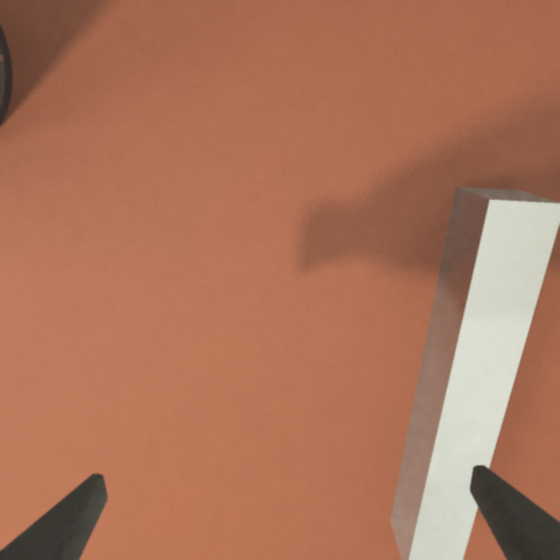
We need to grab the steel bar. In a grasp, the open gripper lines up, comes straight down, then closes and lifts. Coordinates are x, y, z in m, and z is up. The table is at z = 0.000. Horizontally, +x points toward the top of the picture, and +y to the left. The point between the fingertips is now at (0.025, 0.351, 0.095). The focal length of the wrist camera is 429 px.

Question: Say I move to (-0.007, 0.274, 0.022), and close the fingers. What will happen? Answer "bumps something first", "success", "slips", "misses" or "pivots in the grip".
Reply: success
